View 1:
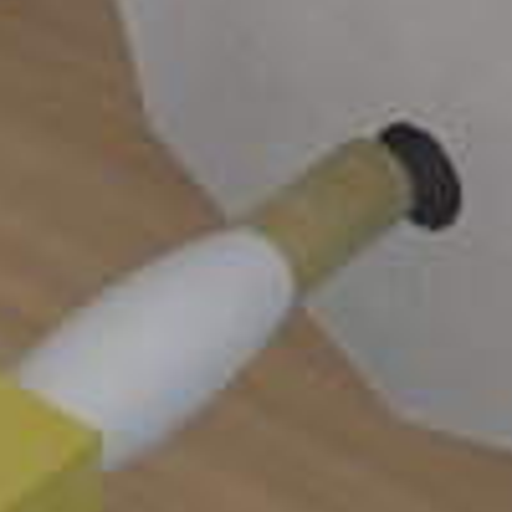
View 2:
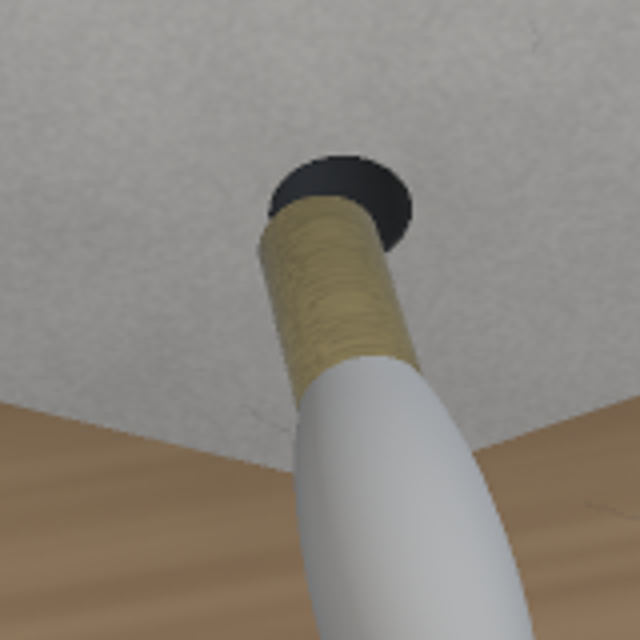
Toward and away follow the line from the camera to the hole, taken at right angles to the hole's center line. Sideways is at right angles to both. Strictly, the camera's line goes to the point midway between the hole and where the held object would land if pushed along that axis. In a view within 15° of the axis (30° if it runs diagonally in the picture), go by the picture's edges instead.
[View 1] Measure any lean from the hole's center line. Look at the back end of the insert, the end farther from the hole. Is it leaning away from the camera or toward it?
Toward it
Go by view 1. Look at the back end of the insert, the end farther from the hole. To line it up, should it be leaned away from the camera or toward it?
Away
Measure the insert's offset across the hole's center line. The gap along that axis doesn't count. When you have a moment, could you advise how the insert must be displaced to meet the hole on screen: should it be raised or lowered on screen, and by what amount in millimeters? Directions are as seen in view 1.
Lowered, 2 mm
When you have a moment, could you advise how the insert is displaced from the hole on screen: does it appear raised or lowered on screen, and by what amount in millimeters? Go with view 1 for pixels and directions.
Raised, 2 mm
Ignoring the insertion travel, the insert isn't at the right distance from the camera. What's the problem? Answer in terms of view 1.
It's too far from the camera.
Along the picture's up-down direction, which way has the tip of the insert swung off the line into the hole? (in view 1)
Upward
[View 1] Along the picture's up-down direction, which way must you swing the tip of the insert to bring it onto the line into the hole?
Downward
